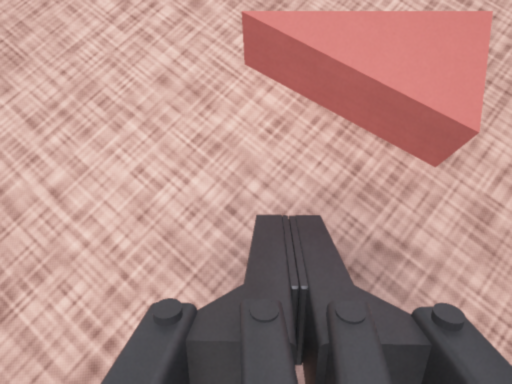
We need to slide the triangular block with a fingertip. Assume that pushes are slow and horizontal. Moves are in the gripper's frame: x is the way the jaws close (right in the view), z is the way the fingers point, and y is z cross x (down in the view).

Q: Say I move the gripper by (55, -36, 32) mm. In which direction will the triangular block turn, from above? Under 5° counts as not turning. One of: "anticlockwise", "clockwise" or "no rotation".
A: anticlockwise
